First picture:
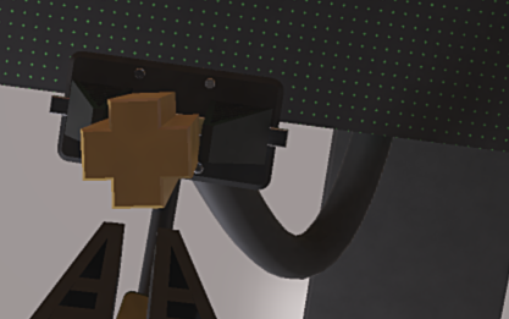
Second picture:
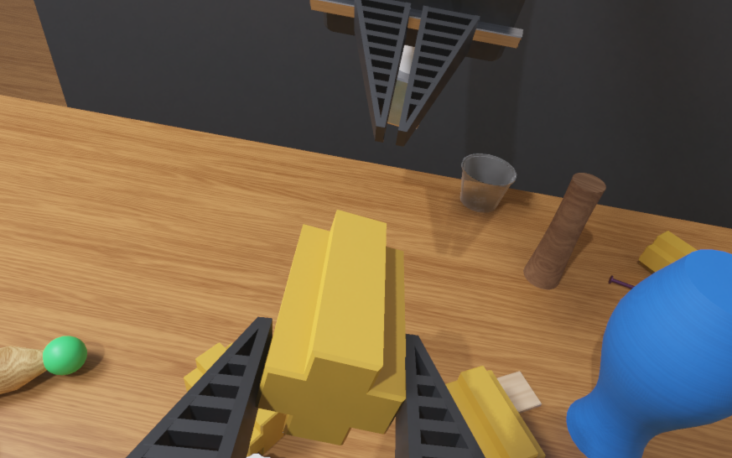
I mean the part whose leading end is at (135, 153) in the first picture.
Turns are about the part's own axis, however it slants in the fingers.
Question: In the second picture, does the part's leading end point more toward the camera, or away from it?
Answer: Away
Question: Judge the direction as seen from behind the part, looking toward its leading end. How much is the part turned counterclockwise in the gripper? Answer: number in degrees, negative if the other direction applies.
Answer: -10
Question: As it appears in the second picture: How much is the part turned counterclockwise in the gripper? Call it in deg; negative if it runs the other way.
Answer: -10
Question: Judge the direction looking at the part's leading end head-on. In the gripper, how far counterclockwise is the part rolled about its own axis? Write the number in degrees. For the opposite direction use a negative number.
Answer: 10
